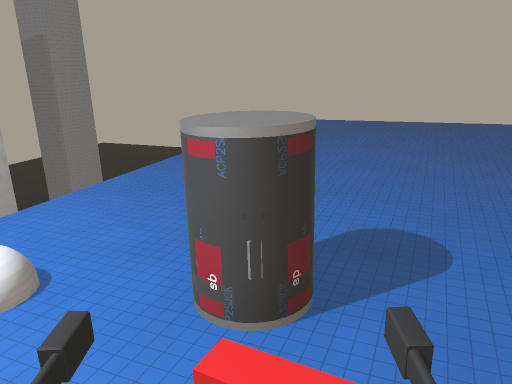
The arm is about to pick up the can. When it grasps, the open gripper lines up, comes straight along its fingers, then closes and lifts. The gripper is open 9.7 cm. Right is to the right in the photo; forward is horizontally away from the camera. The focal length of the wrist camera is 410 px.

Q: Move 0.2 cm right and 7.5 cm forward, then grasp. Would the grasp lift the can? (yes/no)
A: no
